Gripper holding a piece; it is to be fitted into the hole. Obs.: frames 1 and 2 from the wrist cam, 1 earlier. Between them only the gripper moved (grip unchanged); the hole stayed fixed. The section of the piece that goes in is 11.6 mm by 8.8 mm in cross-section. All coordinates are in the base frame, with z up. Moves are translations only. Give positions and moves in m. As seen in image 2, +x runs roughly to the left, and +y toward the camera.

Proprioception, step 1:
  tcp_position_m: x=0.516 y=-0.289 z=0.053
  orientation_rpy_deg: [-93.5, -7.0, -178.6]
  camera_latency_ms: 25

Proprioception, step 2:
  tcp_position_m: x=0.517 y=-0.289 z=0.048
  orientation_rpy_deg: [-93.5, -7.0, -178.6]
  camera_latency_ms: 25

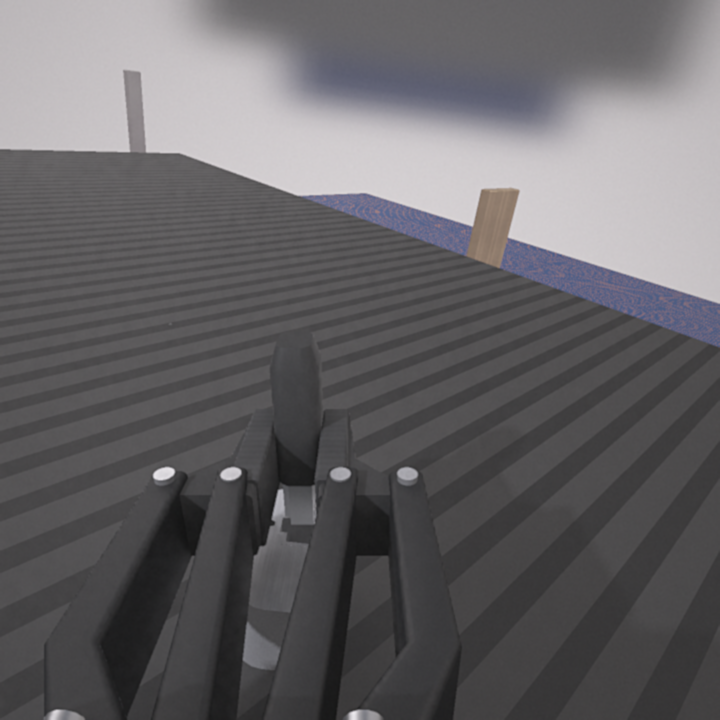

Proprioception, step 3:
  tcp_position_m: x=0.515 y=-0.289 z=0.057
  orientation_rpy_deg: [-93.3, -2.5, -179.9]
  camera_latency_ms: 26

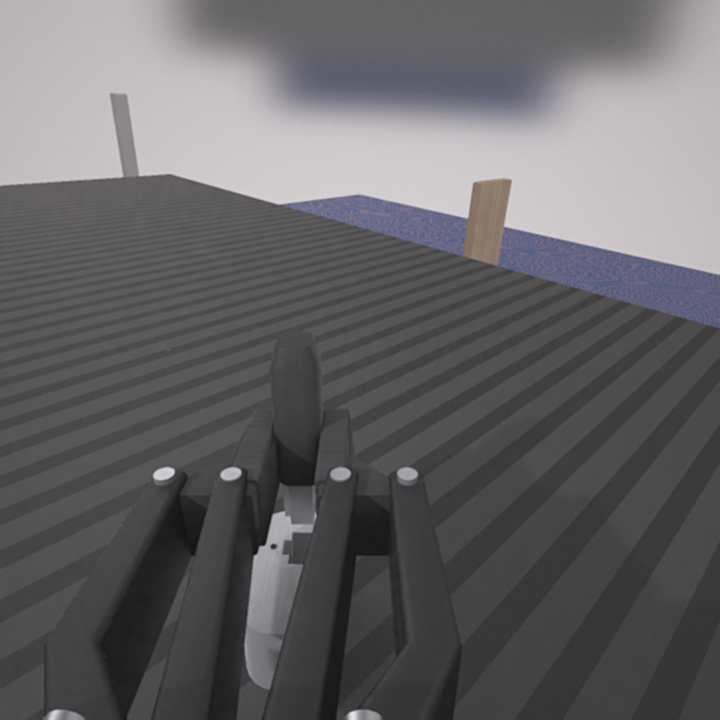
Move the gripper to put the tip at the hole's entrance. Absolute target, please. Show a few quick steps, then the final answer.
Now at x=0.515 y=-0.289 z=0.057
Move by x=0.000 y=0.004 z=-0.011
x: 0.515 + 0.000 = 0.515
y: -0.289 + 0.004 = -0.285
z: 0.057 - 0.011 = 0.046
Answer: x=0.515 y=-0.285 z=0.046

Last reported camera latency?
26 ms
